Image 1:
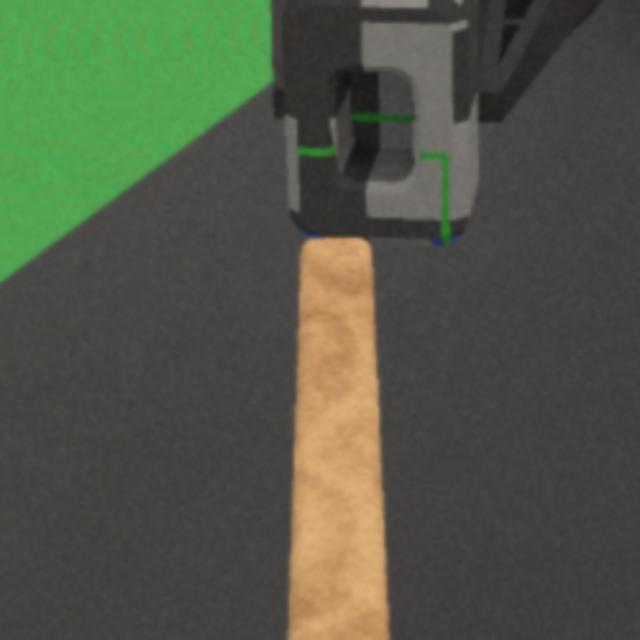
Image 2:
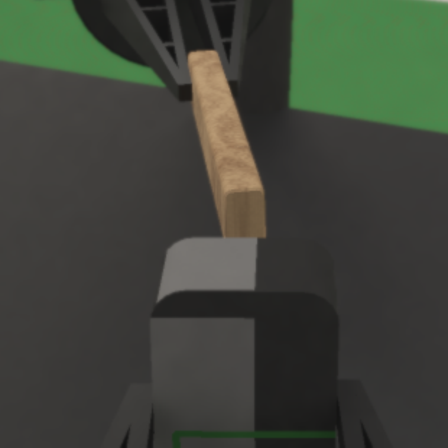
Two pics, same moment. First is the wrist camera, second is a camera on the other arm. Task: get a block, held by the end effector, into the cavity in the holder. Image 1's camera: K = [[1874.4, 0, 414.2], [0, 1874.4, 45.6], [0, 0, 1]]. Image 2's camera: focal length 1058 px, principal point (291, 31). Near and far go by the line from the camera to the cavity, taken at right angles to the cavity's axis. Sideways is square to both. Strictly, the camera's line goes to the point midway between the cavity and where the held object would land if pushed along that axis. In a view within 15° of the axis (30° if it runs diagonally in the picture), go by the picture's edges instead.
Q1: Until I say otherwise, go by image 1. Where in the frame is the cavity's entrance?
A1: (373, 130)

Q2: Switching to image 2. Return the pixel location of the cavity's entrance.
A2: (249, 344)

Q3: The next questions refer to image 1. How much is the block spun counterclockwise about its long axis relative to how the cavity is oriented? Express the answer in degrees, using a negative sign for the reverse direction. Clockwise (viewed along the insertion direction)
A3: -1

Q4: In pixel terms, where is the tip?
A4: (336, 289)

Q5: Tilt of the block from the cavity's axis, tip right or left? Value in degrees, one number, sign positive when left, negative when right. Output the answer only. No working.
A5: 9

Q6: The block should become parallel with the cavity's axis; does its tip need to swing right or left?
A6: Right

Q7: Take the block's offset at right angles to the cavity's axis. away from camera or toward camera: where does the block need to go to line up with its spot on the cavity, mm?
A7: toward camera, 2 mm

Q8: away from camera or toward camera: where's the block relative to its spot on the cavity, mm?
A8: away from camera, 2 mm

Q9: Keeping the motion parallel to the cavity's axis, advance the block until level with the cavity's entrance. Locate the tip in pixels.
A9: (390, 149)

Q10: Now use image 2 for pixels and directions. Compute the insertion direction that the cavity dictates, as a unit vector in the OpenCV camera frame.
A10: [0.01, 0.33, -0.94]

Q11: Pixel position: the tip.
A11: (245, 220)

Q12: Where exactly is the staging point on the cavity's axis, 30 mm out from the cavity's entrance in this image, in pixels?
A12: (254, 248)

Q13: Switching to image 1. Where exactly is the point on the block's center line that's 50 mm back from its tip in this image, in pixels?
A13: (337, 524)

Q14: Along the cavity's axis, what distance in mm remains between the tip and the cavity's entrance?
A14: 46 mm

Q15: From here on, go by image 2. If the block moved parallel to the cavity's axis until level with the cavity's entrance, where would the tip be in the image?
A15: (235, 359)

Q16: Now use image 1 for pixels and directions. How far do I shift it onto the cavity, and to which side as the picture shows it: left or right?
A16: 3 mm to the left

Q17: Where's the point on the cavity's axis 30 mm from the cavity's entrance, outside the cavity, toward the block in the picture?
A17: (338, 215)

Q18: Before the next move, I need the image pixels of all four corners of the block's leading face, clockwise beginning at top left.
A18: (305, 240), (367, 240), (367, 337), (306, 338)

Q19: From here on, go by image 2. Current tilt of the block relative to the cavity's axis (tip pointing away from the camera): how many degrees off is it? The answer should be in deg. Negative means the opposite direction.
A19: -1

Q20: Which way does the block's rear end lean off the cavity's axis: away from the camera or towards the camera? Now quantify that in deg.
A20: Away, 1°
